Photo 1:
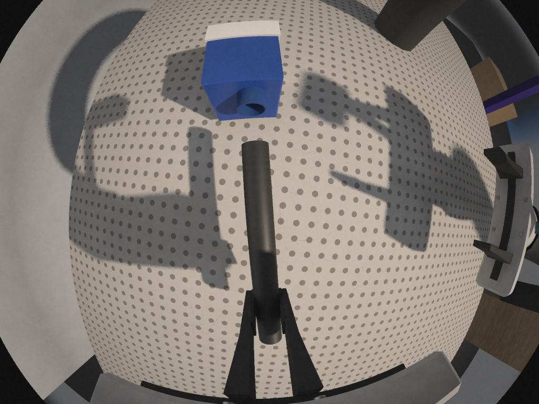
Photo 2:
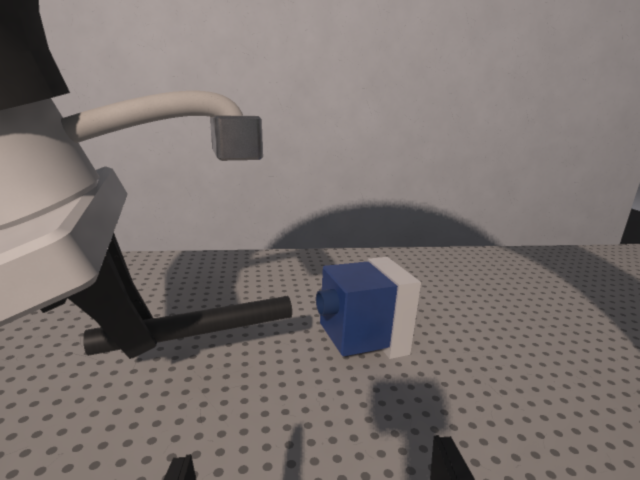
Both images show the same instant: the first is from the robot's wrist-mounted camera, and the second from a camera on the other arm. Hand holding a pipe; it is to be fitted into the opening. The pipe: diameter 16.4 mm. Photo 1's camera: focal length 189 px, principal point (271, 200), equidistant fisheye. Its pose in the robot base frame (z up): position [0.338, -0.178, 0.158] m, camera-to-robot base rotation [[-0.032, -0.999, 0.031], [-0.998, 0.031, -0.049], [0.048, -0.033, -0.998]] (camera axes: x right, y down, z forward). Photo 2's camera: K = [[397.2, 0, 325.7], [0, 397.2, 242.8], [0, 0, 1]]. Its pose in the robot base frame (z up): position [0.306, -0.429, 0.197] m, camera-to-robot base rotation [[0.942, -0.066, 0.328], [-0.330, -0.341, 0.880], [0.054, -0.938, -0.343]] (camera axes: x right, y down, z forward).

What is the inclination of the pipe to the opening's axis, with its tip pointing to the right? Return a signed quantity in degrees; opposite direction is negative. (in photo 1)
-0.6
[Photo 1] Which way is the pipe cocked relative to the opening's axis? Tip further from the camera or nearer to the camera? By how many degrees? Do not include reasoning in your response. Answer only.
2.3 degrees nearer
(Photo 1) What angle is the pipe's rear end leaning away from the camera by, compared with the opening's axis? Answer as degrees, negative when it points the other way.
2.3
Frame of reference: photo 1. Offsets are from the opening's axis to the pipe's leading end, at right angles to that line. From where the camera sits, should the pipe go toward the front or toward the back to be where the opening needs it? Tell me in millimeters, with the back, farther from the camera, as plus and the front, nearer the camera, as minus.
+1.6 mm
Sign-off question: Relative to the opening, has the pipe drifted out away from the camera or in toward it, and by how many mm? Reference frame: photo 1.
In toward the camera, 1.6 mm
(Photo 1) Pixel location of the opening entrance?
(251, 109)
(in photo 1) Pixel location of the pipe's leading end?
(255, 144)
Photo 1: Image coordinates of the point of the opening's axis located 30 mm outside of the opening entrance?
(253, 153)
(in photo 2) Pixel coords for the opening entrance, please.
(319, 303)
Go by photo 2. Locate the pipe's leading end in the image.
(289, 306)
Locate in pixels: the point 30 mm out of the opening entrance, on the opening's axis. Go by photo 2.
(282, 308)
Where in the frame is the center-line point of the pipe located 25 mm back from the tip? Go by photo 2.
(256, 312)
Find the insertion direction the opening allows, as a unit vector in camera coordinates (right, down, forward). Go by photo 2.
[0.93, -0.08, 0.35]
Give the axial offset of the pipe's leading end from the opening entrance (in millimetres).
25.0
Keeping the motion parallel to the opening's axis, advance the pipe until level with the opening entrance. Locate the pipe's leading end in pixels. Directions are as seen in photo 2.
(320, 302)
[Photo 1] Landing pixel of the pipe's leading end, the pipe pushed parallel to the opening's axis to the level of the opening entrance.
(253, 108)
